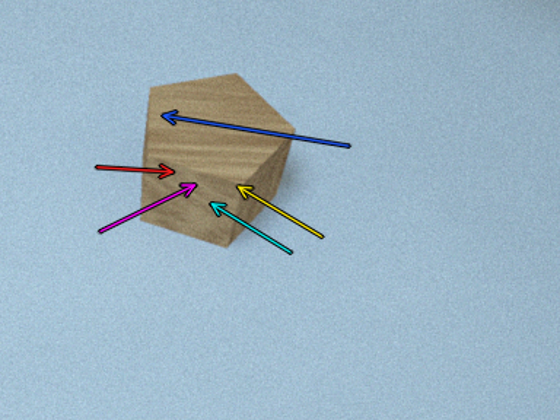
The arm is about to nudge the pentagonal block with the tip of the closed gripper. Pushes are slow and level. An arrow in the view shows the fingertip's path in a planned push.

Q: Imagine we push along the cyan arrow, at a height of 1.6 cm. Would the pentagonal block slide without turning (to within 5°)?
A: No.
